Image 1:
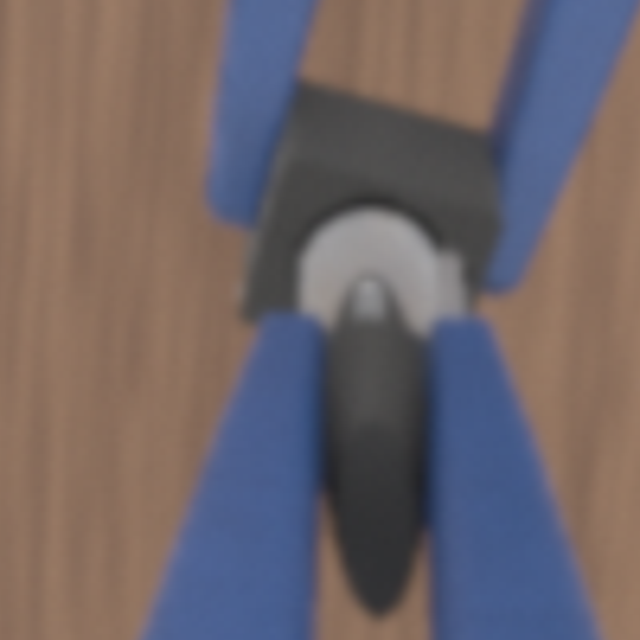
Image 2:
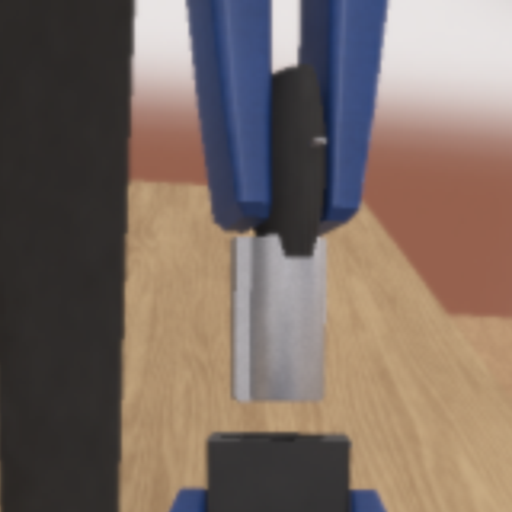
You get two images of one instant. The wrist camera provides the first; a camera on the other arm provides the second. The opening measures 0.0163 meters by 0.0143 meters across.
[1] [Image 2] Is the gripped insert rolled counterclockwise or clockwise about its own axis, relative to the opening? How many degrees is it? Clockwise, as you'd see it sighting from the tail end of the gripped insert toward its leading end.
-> 19° counterclockwise
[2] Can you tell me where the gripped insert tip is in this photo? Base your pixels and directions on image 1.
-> (369, 272)
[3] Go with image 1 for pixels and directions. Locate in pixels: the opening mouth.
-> (370, 270)
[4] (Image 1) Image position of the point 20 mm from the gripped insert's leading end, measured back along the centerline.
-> (372, 364)
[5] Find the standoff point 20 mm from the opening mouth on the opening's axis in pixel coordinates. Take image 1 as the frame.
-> (372, 359)
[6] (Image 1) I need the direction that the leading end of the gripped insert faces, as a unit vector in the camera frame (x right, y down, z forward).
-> [0.01, -0.44, 0.90]
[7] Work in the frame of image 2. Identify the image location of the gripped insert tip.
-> (283, 400)
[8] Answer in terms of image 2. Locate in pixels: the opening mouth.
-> (278, 436)
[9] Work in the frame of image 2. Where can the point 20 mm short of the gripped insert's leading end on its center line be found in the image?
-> (285, 267)
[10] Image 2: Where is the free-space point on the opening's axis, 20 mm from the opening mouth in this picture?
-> (279, 307)
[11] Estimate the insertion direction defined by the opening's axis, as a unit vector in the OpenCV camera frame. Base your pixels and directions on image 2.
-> [-0.01, 0.98, 0.17]
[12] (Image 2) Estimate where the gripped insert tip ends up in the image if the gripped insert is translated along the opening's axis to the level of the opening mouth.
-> (283, 438)
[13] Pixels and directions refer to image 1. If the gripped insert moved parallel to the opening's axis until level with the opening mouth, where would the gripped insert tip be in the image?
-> (369, 248)
